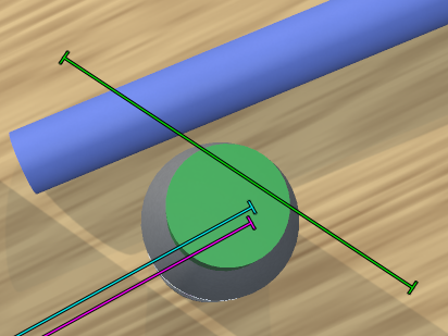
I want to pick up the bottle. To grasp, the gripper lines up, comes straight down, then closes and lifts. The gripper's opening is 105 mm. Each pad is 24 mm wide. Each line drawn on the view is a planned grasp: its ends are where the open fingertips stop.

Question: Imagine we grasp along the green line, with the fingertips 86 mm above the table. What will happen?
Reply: It's held firmly, and lifts cleanly.
